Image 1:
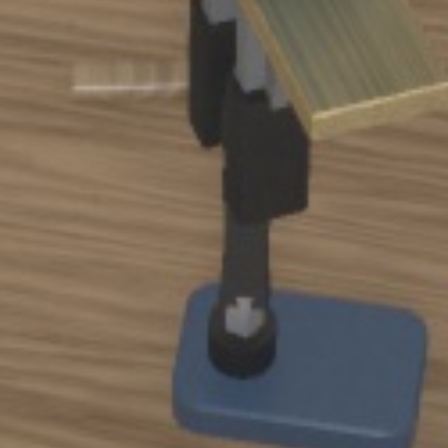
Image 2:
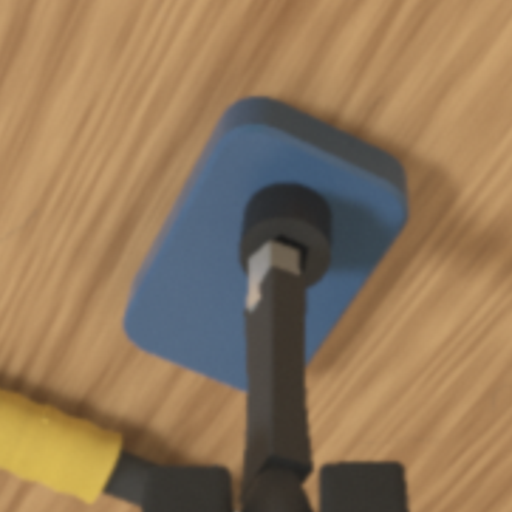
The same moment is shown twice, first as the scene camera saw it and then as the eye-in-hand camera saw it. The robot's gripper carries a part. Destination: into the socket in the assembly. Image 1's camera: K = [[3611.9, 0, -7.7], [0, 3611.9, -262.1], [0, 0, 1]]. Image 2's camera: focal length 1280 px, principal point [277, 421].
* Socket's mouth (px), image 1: [242, 322]
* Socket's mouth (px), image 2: [284, 256]
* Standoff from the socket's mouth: 1.5 mm
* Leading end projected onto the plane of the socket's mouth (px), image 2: [275, 254]

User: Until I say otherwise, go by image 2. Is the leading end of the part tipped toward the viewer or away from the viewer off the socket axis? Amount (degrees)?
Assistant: 1° toward
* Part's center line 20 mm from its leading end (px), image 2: [275, 355]
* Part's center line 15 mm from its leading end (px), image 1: [245, 271]
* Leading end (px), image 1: [243, 323]

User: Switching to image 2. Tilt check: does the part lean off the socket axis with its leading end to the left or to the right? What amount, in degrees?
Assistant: 3° left

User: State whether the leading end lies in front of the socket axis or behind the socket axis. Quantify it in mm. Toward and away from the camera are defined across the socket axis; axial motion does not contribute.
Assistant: 0.2 mm in front
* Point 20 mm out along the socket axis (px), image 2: [277, 347]
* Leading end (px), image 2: [275, 260]
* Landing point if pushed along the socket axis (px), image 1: [243, 328]
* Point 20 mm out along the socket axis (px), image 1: [244, 258]

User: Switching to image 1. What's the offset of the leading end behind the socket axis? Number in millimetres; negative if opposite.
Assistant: -1.3

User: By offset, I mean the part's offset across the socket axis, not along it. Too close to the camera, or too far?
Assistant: Too close.
